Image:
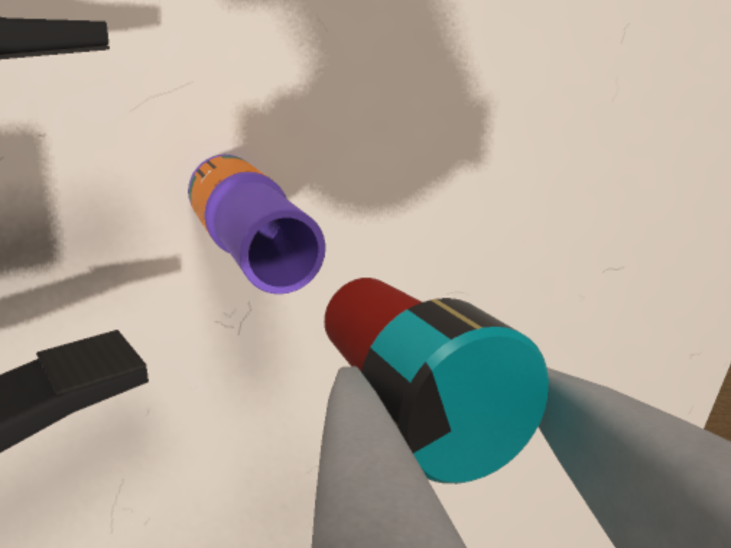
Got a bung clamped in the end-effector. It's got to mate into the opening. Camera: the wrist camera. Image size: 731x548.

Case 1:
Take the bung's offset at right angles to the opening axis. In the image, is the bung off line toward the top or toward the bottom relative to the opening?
Toward the top

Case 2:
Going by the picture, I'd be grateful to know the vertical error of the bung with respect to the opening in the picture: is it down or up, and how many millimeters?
Up, 0.7 mm

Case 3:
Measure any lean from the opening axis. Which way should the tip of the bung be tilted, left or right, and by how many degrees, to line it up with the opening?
Right, 5 degrees

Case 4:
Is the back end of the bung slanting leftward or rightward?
It slants rightward.

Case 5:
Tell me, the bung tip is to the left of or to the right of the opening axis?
Right

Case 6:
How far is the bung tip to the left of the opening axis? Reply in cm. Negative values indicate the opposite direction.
-0.27
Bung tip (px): (360, 315)
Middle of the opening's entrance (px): (283, 252)
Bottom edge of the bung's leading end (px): (358, 351)
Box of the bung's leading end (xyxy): [324, 277, 396, 351]
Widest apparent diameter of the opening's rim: 73 px
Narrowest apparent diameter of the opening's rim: 66 px
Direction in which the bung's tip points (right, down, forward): [-0.28, -0.26, 0.92]
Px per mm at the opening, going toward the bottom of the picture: 3.7
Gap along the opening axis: 4.40 cm
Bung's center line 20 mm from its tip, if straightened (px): (408, 361)
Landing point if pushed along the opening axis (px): (293, 249)
